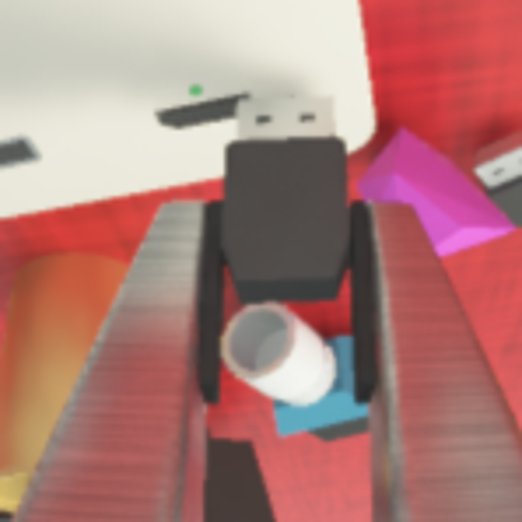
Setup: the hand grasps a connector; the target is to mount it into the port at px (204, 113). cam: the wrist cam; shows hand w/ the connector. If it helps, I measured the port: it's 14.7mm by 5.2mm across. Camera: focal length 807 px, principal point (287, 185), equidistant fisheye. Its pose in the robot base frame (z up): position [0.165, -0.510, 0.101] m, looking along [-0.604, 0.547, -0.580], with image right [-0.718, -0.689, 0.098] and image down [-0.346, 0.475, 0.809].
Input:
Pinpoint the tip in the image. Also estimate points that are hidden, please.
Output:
(286, 106)

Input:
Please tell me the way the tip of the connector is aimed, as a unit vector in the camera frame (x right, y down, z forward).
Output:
[0.00, -0.82, 0.58]

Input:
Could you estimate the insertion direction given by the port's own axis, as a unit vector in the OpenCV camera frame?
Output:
[-0.10, -0.81, 0.58]

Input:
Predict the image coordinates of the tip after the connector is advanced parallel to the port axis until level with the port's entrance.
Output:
(285, 97)

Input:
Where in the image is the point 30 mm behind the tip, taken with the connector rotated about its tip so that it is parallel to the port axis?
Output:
(310, 286)

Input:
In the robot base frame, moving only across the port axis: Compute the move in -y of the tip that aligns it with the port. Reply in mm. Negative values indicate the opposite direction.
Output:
-9.9

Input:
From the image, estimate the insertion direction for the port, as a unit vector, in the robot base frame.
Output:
[0.00, 0.00, -1.00]

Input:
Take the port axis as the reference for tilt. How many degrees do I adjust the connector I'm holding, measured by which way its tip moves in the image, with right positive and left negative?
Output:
-6°

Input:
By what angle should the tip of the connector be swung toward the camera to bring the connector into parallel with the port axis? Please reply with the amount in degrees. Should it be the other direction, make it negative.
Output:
0

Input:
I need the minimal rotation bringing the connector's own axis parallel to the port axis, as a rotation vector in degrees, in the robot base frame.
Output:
[4, -4, 0]

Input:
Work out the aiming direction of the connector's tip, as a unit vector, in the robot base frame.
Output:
[-0.07, -0.07, -1.00]
